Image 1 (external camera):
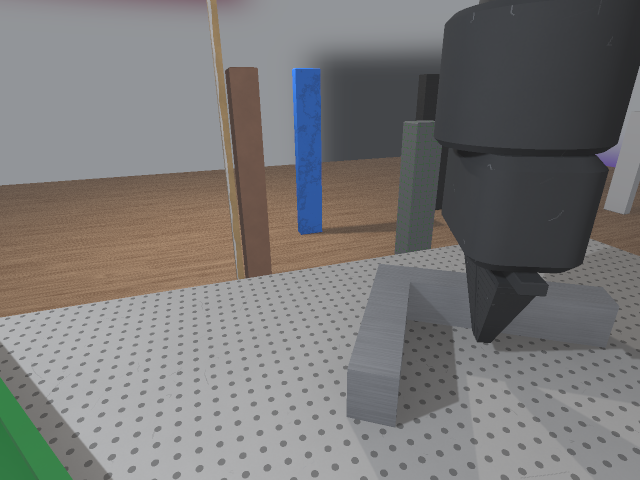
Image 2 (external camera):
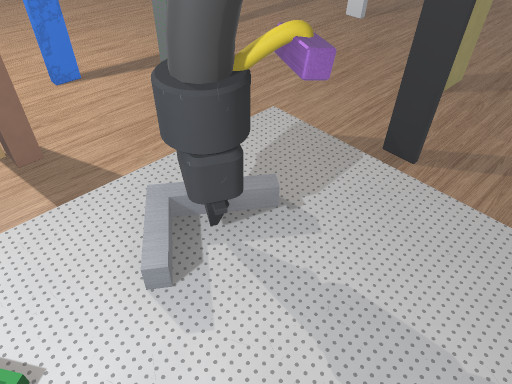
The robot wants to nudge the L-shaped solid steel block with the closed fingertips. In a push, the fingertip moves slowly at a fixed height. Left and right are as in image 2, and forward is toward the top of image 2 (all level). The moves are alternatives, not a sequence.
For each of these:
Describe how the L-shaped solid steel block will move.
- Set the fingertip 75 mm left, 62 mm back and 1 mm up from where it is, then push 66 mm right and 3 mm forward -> It slides, and turns counterclockwise by about 30° (seen from above).
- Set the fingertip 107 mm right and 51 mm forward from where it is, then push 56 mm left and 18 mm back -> It slides along with almost no turn.
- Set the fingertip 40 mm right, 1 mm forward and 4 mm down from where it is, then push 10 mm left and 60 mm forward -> It slides, and turns counterclockwise by about 25° (seen from above).
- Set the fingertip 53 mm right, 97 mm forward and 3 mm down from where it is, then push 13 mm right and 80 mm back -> It slides, and turns clockwise by about 30° (seen from above).
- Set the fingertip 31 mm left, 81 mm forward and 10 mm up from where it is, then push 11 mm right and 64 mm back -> It slides along with almost no turn.
